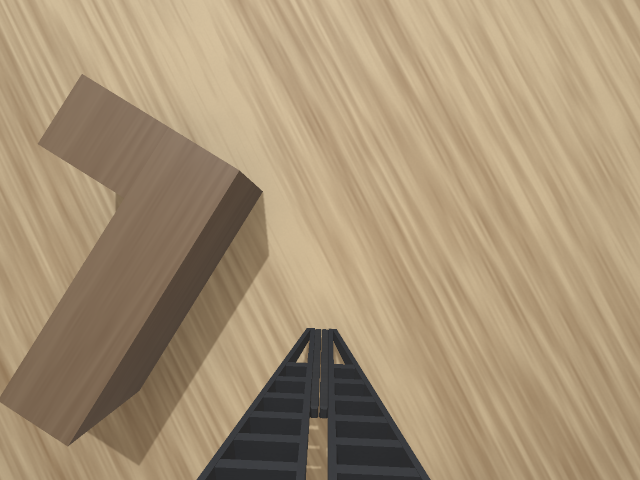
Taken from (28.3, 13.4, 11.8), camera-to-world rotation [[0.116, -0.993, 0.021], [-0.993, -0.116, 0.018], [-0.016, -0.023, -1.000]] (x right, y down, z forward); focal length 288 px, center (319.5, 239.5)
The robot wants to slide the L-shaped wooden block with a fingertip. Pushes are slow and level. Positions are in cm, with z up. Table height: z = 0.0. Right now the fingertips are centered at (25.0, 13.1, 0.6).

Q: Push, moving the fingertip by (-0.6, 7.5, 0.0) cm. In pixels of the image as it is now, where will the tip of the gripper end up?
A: (129, 324)

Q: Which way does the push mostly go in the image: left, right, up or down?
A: left

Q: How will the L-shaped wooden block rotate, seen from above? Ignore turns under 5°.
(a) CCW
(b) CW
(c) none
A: b

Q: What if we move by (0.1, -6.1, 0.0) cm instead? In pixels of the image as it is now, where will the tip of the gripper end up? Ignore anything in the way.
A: (479, 350)
